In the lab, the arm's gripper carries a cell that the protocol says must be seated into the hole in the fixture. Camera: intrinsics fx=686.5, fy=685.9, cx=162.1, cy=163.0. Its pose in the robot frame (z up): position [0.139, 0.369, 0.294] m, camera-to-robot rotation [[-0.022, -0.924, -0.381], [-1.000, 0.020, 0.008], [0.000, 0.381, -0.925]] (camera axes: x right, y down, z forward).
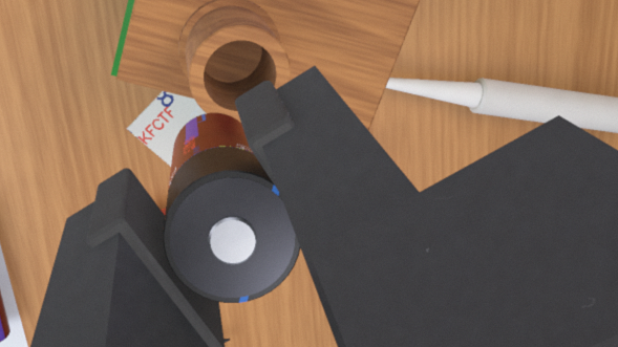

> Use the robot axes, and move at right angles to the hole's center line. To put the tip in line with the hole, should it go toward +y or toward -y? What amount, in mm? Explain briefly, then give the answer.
Move to the right ≈ 11.0 mm, along [0.27, -0.96, 0.00]
Move away from the viewer ≈ -6.4 mm, along [-0.96, -0.27, 0.00]
y: 11.0 × -0.96 + -6.4 × -0.27 = -8.8 mm
So: -y, 8.8 mm
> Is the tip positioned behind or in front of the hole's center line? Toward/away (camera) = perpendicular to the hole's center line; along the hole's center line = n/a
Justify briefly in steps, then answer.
Tip at (213, 153), hole at (239, 76)
Gap along the axis ≈ 30.9 mm
Pushed straight in, it lands at (205, 110)
Its miss has a component of 23.1 px away from the viewer
Scale that way ≈ 3.63 px/mm
Offset = 23.1 / 3.63 = 6.4 mm
So: behind
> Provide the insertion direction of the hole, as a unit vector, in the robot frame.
[0.00, 0.00, -1.00]
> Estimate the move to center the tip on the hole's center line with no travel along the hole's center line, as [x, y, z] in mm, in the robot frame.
[9.1, -8.9, 0.0]
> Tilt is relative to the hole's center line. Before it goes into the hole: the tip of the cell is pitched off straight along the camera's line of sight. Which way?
Away from the lens
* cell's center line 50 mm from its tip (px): (225, 209)
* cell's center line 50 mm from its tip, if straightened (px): (235, 269)
